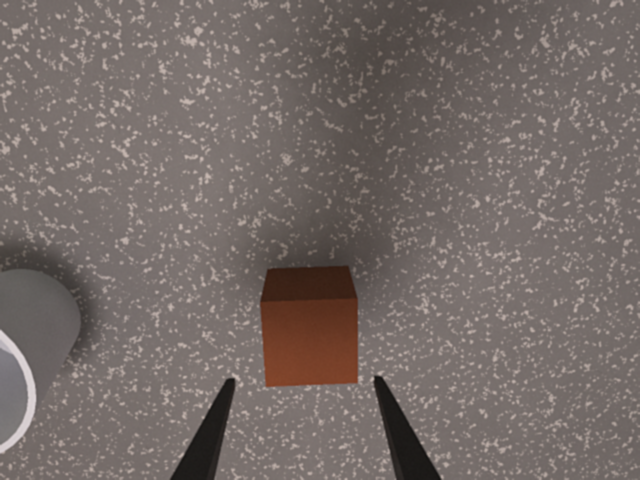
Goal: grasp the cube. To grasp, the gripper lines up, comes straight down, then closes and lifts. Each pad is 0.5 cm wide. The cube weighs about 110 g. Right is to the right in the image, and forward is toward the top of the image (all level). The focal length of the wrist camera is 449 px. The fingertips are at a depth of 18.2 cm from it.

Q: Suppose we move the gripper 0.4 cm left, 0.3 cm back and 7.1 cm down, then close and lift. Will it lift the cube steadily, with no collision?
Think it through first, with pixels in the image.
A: Open fingertips: [246, 312] and [346, 311]
Their height above the table: 2.9 cm
Way in: a finger hits the cube at [350, 324].
Answer: No.

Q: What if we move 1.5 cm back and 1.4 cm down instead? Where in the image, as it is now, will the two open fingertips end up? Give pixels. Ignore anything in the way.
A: [241, 393] and [367, 391]

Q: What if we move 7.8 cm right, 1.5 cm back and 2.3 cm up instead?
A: [440, 448] and [588, 445]

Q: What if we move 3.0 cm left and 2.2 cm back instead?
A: [164, 430] and [299, 427]

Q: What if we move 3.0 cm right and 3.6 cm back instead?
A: [310, 454] and [440, 451]

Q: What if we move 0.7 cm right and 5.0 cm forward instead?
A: [246, 264] and [396, 263]

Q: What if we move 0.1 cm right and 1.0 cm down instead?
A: [241, 367] and [372, 365]

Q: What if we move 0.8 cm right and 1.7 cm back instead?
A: [256, 416] and [390, 414]

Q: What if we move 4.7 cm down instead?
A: [248, 327] and [359, 325]
